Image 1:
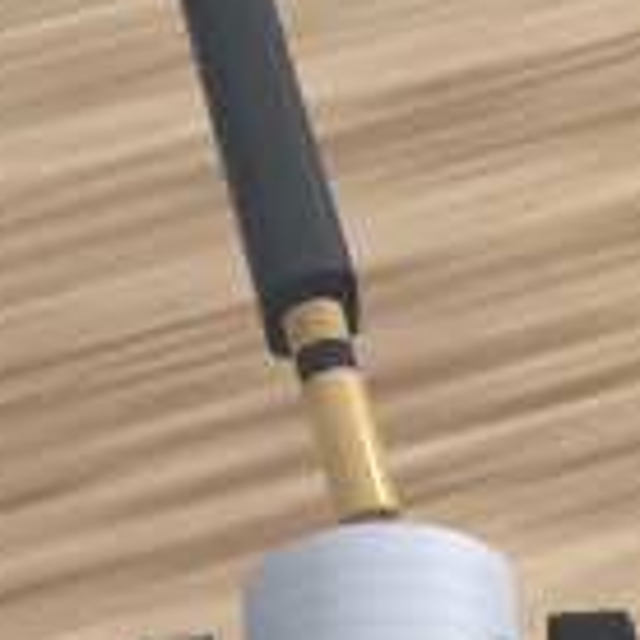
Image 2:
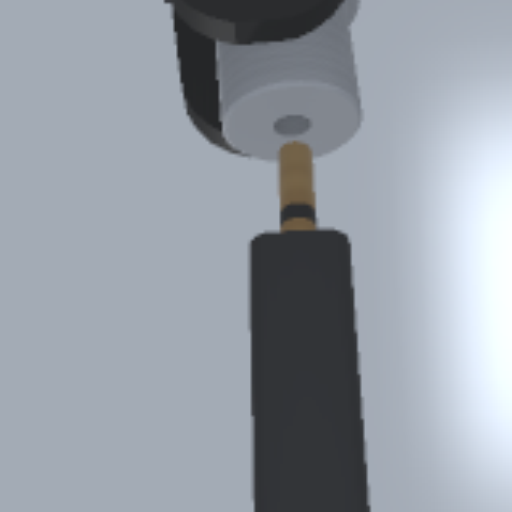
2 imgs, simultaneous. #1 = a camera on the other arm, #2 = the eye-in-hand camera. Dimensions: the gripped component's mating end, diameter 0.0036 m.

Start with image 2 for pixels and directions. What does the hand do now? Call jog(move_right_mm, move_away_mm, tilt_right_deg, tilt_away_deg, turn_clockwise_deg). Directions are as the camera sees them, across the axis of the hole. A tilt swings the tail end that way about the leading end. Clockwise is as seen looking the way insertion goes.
jog(0.0, 0.1, 3, 10, 0)
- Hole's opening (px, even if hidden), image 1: [376, 581]
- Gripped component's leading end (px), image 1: [369, 521]
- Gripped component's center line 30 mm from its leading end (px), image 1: [249, 86]
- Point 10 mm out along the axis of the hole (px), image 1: [361, 414]
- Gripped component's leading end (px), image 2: [295, 152]
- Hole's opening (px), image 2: [292, 125]
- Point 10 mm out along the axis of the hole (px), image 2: [301, 206]
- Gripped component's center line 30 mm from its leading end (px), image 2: [306, 394]
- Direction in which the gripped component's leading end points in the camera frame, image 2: [0.03, -0.72, 0.69]
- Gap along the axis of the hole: 0.35 cm
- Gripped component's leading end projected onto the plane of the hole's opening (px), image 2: [292, 125]
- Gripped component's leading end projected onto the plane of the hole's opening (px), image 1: [374, 581]
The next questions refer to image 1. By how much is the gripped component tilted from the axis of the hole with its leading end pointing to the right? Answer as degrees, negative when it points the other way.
10.2
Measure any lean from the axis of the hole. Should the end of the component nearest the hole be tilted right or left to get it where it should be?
left
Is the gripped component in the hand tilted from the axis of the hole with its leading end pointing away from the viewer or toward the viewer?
Away
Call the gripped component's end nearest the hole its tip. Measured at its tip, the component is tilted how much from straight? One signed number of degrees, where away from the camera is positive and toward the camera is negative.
+2.9°
